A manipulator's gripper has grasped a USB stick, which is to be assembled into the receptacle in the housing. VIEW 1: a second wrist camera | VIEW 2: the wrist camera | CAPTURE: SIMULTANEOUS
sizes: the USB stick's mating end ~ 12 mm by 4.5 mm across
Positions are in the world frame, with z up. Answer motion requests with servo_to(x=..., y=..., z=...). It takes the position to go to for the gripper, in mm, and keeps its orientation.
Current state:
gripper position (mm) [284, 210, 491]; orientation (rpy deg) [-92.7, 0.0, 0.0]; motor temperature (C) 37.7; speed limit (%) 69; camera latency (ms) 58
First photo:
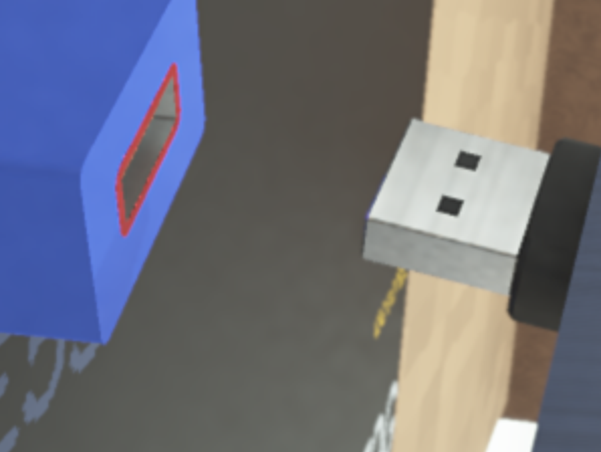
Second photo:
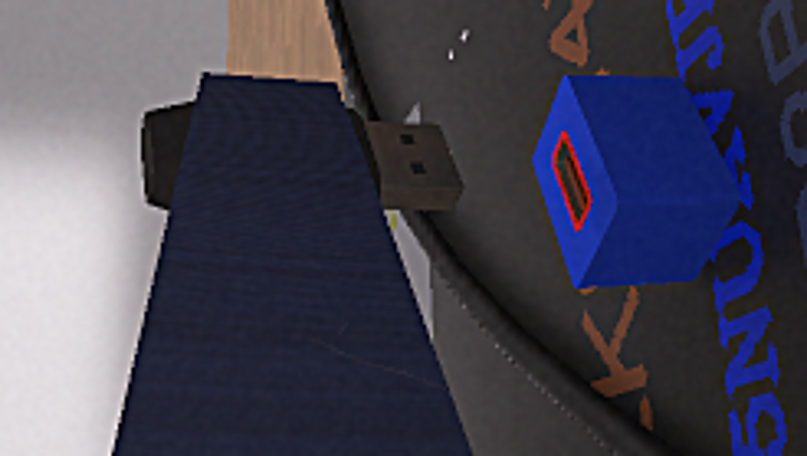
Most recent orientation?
[-92.7, 0.0, 0.0]
